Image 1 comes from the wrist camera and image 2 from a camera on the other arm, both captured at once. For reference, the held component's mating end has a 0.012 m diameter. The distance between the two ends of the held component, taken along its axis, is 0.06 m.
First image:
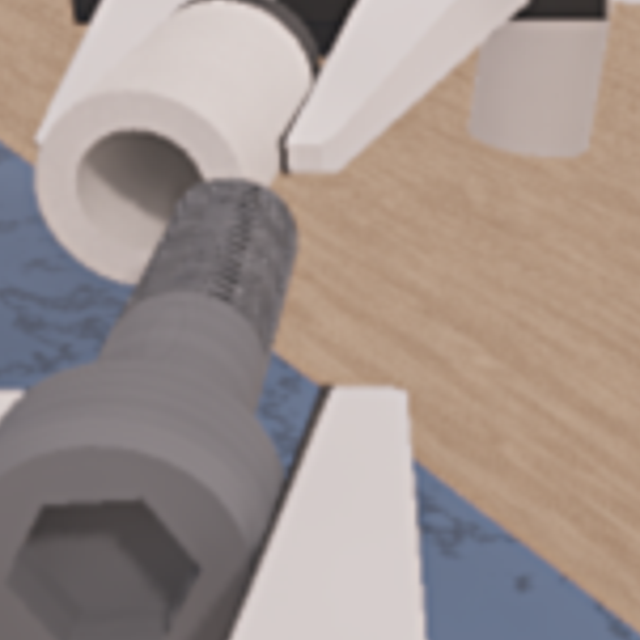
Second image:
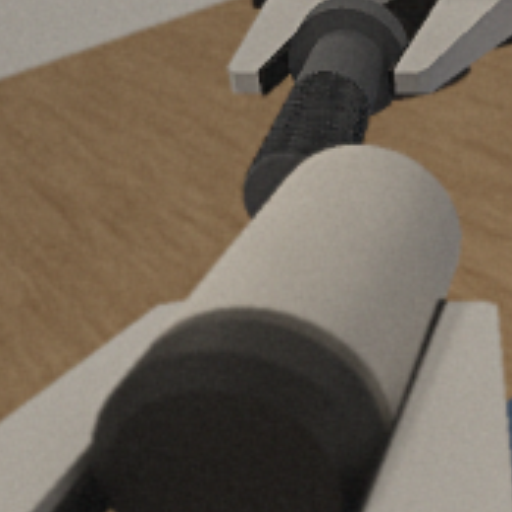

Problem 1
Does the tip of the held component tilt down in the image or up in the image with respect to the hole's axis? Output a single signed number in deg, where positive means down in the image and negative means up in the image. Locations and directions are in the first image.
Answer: 3
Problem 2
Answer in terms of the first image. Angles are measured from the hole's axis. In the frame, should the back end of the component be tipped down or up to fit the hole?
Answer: down
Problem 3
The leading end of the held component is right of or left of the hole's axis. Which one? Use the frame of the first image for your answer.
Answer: Right
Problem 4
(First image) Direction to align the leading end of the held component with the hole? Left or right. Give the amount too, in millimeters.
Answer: 11.7 mm left
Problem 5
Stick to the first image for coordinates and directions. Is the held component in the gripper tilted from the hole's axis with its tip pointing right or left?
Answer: Left
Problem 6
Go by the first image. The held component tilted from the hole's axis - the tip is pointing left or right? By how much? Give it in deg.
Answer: 6° left
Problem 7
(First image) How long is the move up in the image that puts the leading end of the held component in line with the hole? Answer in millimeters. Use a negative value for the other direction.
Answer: 0.4
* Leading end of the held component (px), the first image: (235, 235)
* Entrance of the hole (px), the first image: (141, 190)
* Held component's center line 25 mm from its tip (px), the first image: (195, 338)
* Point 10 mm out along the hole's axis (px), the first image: (111, 228)
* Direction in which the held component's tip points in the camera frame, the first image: [-0.11, -0.35, 0.93]
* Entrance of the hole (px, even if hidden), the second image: (367, 233)
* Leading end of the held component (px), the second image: (291, 199)
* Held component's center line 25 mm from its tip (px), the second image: (323, 123)
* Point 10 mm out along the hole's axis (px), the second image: (387, 199)
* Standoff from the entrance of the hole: 11.0 mm
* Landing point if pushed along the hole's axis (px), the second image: (262, 237)
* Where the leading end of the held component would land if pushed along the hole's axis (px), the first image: (260, 194)
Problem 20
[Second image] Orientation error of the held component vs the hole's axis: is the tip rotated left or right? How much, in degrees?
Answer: 6° right
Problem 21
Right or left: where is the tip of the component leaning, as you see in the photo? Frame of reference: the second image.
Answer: right
